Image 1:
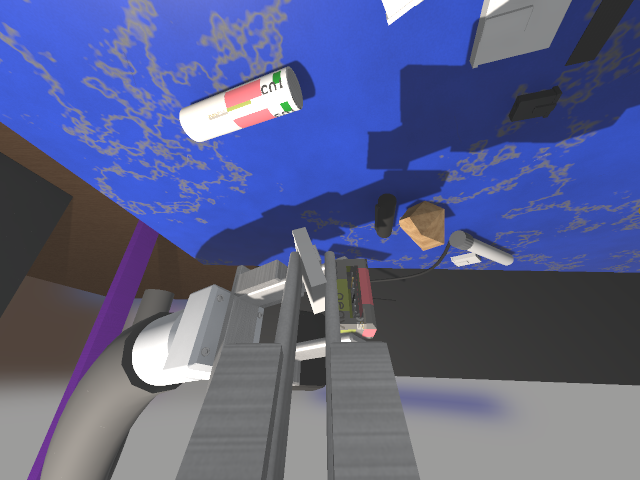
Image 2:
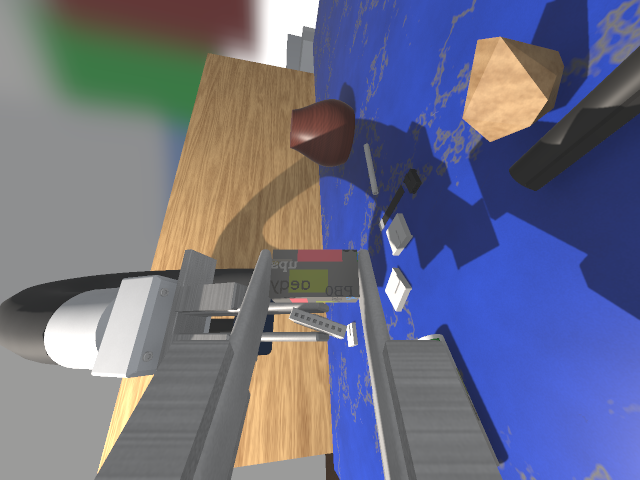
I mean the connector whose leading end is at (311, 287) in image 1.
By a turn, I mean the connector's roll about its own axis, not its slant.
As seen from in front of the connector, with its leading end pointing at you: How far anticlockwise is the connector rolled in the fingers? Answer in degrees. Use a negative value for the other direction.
-19
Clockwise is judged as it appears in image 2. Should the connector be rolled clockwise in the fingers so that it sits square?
No
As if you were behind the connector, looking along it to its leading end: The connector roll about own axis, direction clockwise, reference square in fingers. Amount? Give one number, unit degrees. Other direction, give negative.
-19
